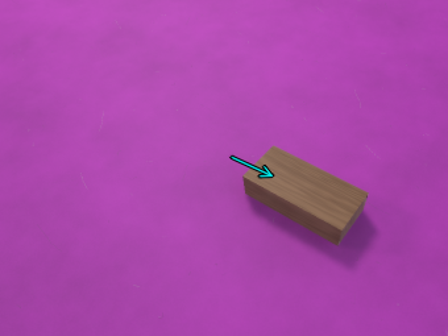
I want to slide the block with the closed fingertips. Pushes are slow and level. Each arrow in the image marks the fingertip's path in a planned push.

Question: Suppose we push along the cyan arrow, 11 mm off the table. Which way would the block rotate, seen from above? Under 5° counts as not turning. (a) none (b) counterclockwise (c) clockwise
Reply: a
